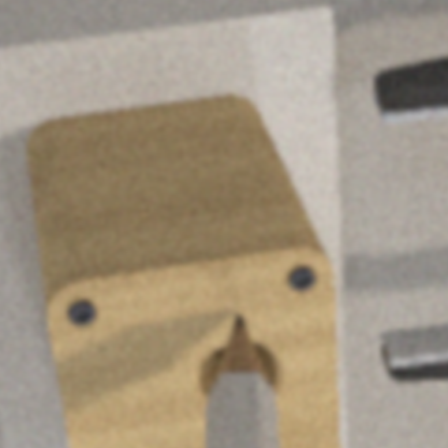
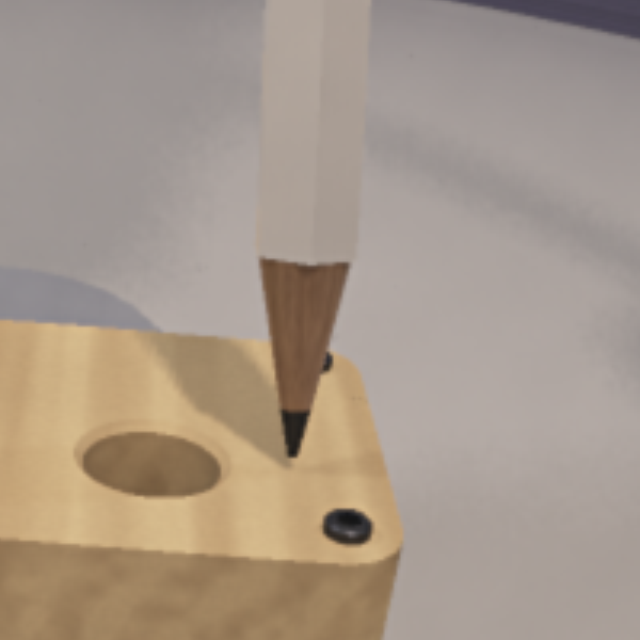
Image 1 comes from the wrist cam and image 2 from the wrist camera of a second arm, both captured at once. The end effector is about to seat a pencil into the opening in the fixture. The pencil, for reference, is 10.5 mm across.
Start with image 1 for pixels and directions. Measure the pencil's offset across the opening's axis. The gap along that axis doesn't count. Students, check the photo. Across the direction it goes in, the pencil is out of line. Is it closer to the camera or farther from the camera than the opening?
Closer
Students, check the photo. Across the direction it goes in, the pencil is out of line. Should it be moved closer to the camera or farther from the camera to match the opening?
Farther
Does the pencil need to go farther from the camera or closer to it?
Farther from the camera, by 13.2 mm.
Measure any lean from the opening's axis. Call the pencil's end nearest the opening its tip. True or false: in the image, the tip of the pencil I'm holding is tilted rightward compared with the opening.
True
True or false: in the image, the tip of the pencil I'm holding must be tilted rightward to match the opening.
False
